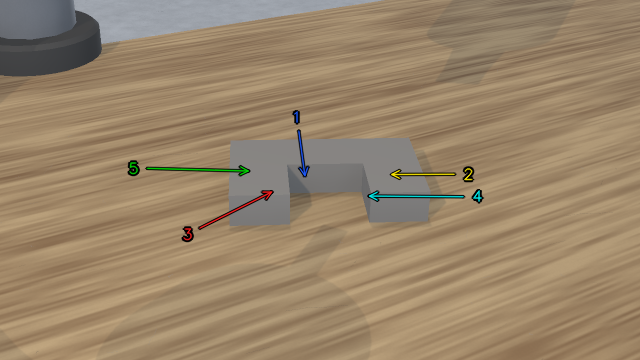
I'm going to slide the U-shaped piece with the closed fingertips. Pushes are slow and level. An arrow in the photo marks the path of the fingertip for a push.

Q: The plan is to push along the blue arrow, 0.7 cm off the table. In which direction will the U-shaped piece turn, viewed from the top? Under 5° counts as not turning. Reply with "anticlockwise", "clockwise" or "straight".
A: anticlockwise
